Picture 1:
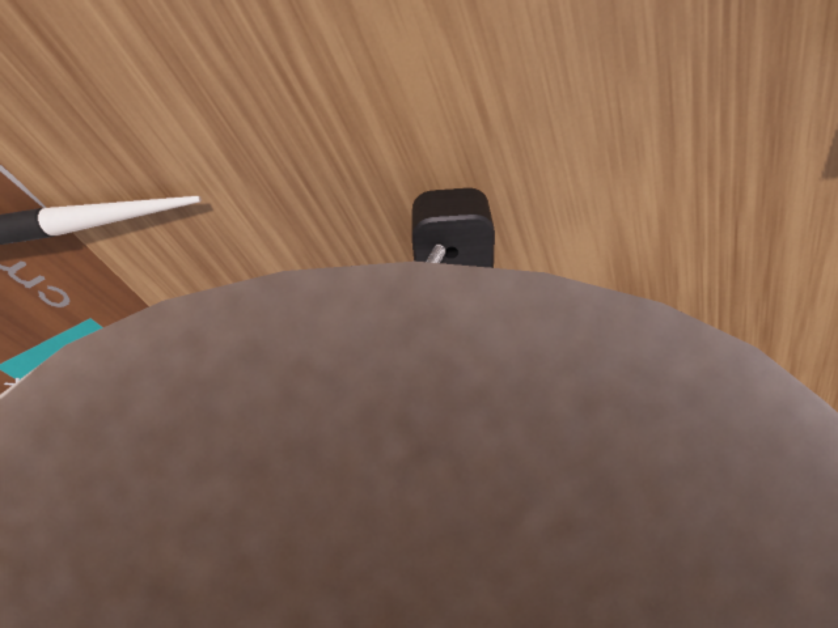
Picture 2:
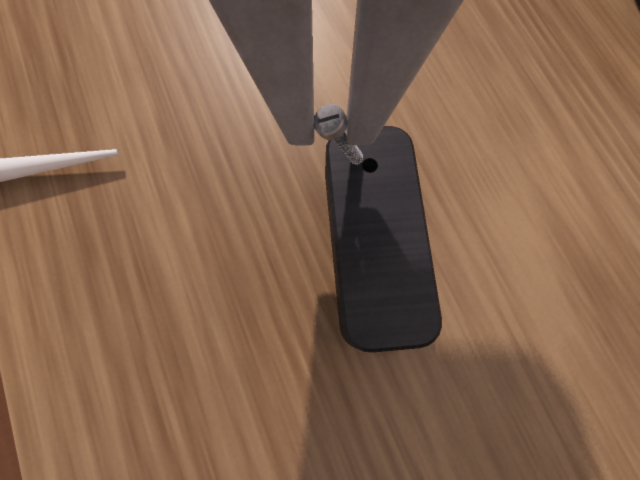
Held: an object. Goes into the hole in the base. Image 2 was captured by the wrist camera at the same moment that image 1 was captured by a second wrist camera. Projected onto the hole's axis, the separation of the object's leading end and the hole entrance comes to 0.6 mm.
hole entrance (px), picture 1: [451, 252]
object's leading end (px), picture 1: [439, 249]
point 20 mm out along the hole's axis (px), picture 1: [456, 306]
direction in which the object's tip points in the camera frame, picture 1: [0.35, -0.67, 0.65]
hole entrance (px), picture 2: [369, 165]
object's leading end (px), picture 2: [356, 158]
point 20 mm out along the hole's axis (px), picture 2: [385, 112]
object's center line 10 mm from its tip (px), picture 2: [343, 139]
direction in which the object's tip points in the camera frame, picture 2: [0.36, 0.16, 0.92]
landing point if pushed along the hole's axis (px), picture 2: [356, 159]
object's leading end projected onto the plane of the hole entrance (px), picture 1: [439, 248]

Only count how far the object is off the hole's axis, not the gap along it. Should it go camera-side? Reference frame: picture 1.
No.

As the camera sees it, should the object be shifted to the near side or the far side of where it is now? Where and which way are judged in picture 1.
the far side

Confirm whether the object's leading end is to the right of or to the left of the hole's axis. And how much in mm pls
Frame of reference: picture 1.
2.7 mm left

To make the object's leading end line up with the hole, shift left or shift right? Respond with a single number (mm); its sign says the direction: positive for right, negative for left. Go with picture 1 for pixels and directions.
2.7

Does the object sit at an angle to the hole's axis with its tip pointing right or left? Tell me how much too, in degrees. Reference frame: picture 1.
21° right

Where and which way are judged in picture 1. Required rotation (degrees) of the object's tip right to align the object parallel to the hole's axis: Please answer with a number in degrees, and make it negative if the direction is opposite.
-21

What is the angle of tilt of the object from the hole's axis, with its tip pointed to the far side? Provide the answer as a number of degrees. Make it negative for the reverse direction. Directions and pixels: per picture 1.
-2

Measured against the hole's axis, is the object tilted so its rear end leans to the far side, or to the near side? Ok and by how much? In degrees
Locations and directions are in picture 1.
2° to the far side

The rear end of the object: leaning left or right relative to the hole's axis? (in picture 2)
left

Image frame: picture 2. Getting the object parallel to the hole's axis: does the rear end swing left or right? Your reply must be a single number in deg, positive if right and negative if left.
19
